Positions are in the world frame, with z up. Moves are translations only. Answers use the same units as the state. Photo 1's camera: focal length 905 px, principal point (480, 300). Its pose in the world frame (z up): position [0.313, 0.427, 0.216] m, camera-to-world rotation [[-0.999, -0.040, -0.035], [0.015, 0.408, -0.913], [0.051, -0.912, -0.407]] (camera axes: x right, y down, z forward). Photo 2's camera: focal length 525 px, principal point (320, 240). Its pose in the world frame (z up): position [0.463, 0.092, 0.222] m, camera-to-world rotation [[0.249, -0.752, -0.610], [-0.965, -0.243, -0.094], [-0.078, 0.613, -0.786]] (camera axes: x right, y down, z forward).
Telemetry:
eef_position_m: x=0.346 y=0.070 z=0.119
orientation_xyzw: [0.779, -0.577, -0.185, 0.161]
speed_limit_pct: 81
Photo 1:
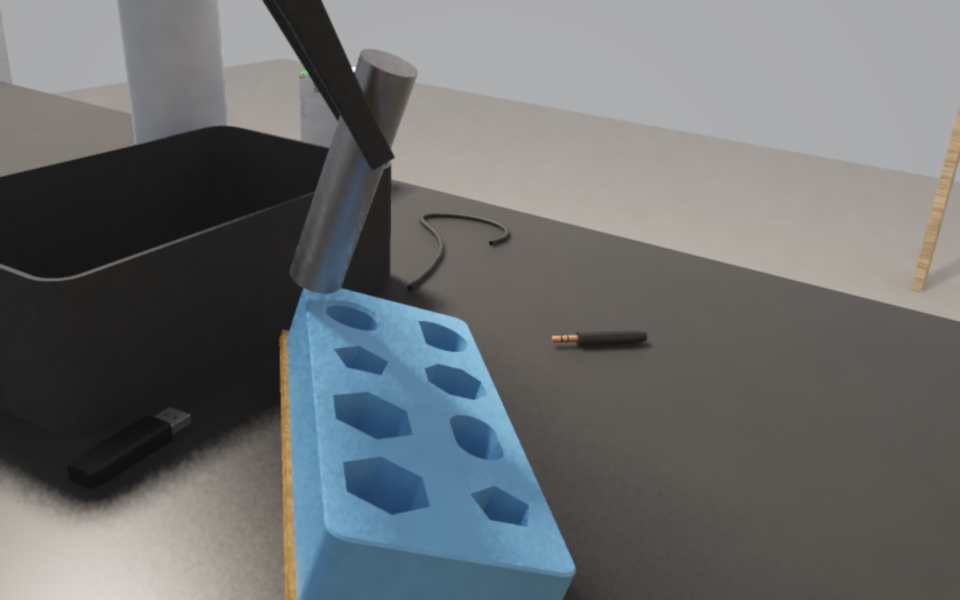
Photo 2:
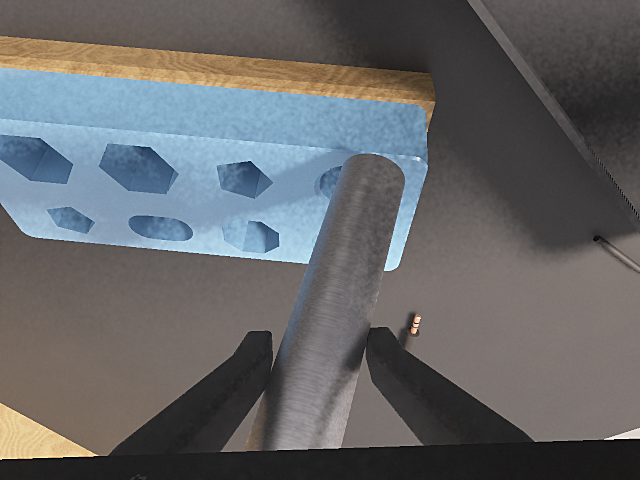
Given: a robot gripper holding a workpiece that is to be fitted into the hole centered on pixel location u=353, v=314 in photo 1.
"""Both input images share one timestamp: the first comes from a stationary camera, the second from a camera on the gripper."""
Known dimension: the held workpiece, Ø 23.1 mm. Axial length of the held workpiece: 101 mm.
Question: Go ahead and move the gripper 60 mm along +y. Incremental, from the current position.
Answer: x=0.000 y=0.060 z=0.000

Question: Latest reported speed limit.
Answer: 81%

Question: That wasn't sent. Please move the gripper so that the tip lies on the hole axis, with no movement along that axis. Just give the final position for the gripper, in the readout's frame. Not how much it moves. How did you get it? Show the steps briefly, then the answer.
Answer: Now at x=0.346 y=0.070 z=0.119
Move by x=-0.019 y=0.004 z=-0.006
x: 0.346 - 0.019 = 0.327
y: 0.070 + 0.004 = 0.074
z: 0.119 - 0.006 = 0.113
So: x=0.327 y=0.074 z=0.113
